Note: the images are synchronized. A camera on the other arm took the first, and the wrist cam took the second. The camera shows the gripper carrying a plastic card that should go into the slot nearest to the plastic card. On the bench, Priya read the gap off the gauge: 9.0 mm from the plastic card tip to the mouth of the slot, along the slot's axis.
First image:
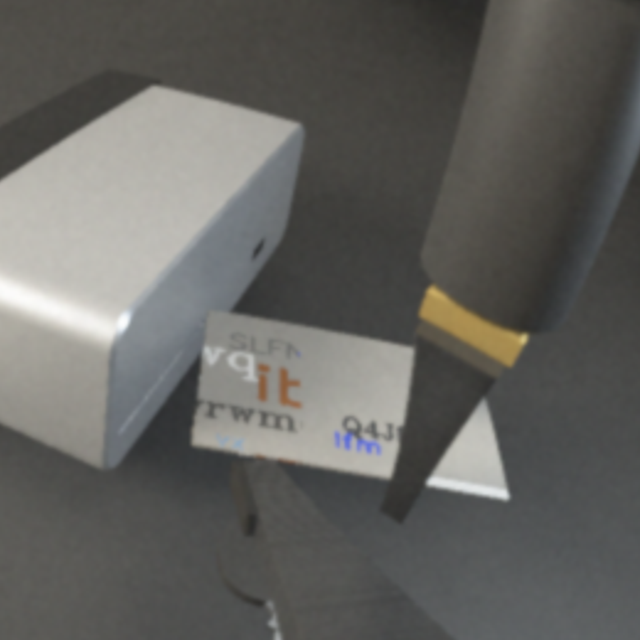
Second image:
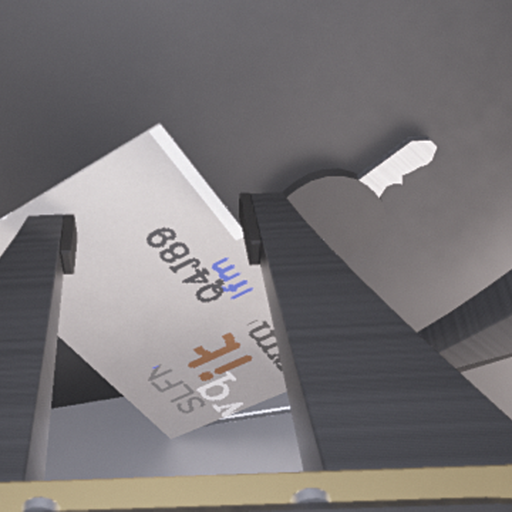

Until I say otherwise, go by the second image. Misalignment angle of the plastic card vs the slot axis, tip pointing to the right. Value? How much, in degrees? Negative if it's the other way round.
19

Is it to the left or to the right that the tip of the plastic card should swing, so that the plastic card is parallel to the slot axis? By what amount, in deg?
left, 19°

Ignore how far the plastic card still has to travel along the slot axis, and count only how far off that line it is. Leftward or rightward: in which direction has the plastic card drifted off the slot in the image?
Leftward

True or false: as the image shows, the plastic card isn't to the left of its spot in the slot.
False

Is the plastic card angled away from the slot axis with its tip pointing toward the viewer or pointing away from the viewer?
toward

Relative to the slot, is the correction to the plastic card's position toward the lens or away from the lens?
Away from the lens

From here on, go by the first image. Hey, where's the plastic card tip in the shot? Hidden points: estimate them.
(200, 370)

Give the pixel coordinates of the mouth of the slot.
(166, 370)

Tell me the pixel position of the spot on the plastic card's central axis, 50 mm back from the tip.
(377, 402)

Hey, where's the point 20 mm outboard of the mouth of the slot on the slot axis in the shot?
(233, 397)

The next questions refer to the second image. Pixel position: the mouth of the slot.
(266, 413)

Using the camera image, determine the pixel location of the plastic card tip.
(255, 403)

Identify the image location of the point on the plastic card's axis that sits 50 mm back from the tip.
(150, 290)

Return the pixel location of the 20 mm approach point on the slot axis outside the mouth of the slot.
(253, 367)

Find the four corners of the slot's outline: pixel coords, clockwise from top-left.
(174, 425), (362, 396), (364, 400), (175, 429)

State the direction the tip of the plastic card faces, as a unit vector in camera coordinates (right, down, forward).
[0.58, 0.68, 0.44]

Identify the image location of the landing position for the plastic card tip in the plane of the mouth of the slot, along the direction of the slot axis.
(261, 423)

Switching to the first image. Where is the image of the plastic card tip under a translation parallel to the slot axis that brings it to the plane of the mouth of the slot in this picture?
(170, 358)

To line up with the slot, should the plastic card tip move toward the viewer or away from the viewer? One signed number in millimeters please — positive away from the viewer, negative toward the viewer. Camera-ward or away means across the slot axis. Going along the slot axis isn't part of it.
1

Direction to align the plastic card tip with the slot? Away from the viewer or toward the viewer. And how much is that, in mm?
away, 1 mm

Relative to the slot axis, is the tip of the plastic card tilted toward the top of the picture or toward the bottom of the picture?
down

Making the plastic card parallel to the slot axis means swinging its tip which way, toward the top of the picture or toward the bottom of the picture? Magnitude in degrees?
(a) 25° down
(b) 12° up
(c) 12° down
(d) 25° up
b

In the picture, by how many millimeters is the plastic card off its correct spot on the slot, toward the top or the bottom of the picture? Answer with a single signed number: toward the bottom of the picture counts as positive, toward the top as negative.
-3 mm

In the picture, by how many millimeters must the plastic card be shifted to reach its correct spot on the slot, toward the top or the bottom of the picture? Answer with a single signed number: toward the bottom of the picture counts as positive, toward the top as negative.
+3 mm
